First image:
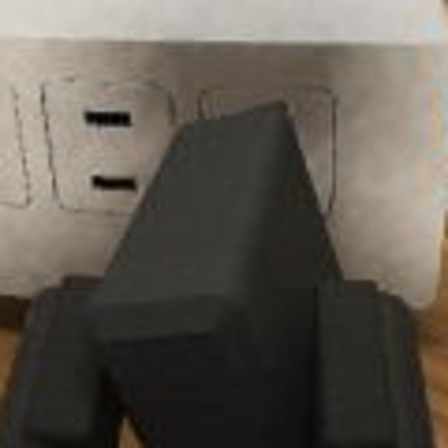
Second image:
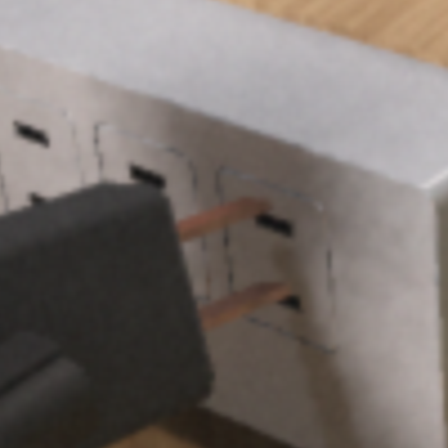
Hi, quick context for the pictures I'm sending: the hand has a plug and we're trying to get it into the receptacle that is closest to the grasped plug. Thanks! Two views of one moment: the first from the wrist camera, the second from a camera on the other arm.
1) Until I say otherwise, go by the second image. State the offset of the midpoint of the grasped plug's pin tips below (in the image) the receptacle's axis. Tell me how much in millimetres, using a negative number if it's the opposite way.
-3

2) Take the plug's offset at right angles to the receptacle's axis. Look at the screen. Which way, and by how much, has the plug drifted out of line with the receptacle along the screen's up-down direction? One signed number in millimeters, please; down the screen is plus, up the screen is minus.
-3 mm

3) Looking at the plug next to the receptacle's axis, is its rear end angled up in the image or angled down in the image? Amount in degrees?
Up, 7.9°

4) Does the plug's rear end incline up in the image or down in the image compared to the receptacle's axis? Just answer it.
Up

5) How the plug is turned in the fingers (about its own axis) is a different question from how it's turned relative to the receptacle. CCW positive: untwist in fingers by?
-16.5°

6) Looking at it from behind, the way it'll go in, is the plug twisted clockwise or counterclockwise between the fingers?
counterclockwise

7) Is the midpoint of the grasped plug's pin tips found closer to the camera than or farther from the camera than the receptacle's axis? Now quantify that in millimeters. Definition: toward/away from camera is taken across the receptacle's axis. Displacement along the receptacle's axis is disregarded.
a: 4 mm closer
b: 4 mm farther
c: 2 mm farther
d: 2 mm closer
a

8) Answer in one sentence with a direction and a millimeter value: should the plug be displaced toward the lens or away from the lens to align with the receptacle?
It should be displaced 4 mm away from the lens.

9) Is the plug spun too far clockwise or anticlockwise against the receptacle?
anticlockwise

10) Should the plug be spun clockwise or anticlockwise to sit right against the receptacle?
clockwise

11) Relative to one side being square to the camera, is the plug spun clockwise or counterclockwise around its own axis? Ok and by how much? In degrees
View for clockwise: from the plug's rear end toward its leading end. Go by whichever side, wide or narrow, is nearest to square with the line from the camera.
Clockwise, 16.5°

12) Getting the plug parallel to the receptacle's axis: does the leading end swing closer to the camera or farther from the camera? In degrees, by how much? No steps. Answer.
Farther, 1.0°

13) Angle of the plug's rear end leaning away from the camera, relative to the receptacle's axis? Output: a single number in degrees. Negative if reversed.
1.0
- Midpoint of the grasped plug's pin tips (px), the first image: x=278, y=143
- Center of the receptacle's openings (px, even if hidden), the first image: x=268, y=157
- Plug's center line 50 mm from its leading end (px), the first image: x=221, y=355
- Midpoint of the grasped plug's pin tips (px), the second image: x=269, y=245
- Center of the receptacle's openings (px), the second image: x=277, y=261
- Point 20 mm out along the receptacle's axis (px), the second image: x=178, y=323
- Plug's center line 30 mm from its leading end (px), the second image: x=92, y=316
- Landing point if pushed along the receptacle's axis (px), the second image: x=283, y=236
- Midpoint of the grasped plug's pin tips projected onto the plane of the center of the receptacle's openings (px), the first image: x=279, y=132
